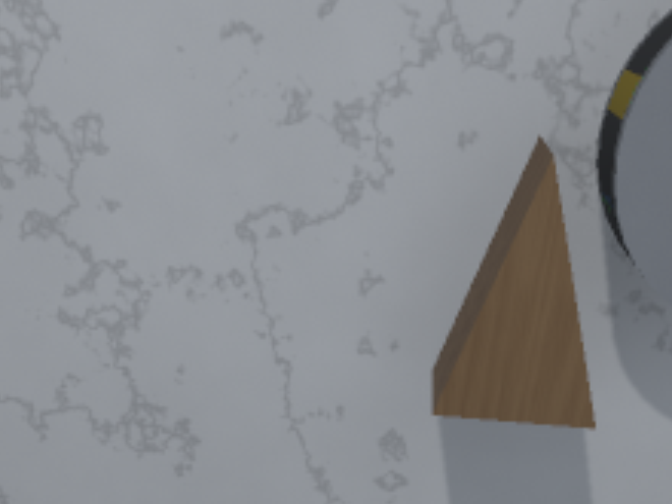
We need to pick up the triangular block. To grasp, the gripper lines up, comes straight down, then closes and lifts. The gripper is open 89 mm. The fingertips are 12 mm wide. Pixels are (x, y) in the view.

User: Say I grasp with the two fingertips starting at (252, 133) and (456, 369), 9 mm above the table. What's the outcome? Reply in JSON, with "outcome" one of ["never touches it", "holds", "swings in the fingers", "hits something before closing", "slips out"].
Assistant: {"outcome": "hits something before closing"}
